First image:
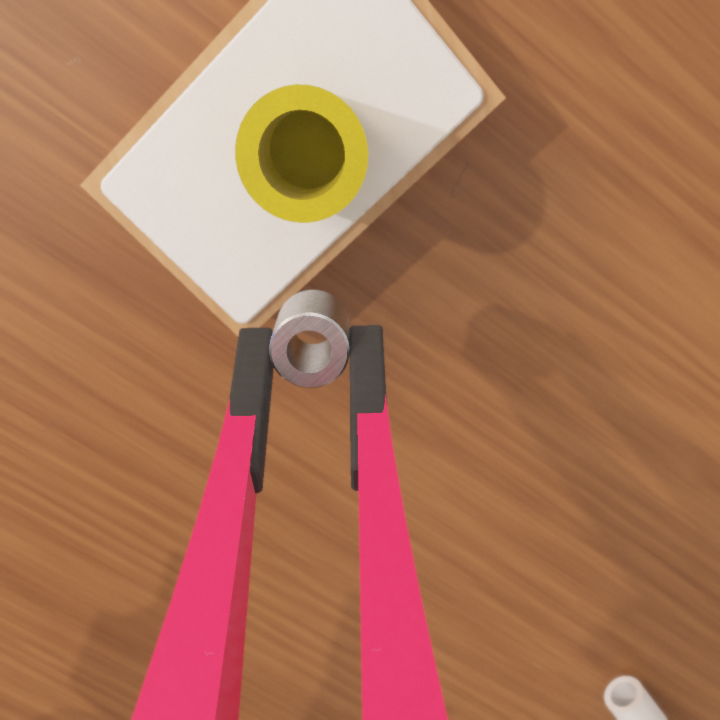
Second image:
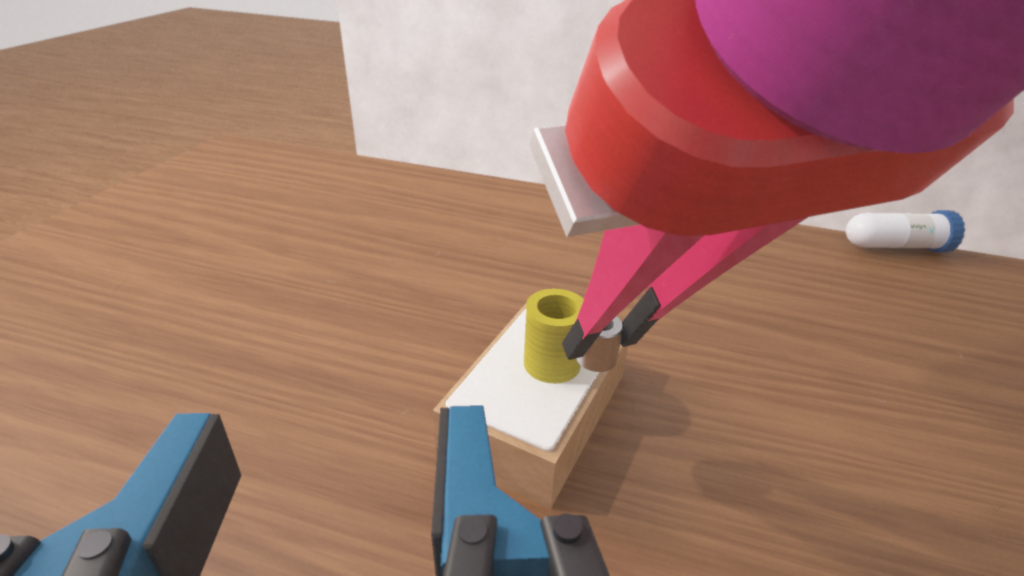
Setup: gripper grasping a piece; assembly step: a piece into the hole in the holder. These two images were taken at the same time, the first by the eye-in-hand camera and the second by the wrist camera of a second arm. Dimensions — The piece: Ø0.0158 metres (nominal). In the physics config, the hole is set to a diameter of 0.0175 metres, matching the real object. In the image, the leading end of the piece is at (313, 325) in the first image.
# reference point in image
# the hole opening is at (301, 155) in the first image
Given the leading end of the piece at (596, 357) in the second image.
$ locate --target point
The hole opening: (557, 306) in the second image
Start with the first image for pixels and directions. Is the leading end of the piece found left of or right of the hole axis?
Right
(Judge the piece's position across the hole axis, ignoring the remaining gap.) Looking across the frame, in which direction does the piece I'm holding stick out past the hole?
To the right.
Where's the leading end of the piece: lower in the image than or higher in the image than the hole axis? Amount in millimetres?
Lower, 35 mm
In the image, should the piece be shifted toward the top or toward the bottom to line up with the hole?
Toward the top
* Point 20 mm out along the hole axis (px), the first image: (293, 163)
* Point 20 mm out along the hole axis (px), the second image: (560, 267)
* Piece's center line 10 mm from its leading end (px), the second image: (599, 338)
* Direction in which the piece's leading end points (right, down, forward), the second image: [-0.03, 0.82, 0.58]
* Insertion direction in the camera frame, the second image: [-0.03, 0.82, 0.57]
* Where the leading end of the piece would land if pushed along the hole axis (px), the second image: (596, 358)
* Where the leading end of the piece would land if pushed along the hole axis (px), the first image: (313, 324)
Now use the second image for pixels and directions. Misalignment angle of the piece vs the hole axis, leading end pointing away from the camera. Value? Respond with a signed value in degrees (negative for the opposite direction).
0
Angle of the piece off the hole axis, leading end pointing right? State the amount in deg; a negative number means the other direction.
0
